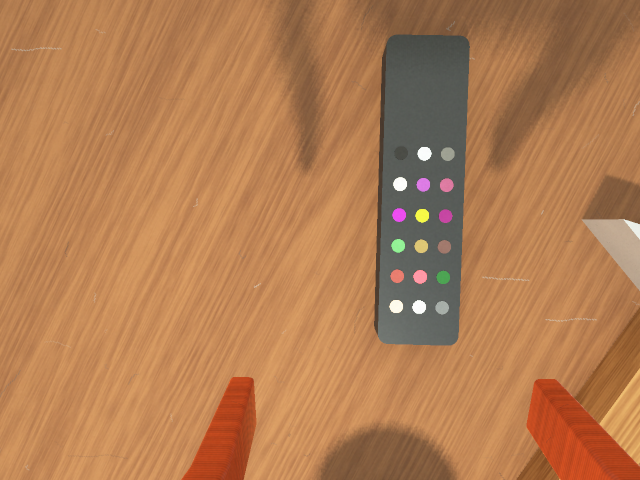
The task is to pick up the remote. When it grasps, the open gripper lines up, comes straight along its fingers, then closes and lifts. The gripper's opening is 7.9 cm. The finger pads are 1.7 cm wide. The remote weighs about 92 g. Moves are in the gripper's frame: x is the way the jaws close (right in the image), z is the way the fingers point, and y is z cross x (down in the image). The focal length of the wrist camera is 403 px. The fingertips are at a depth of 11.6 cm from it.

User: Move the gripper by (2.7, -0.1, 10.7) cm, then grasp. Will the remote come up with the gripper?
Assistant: Yes.
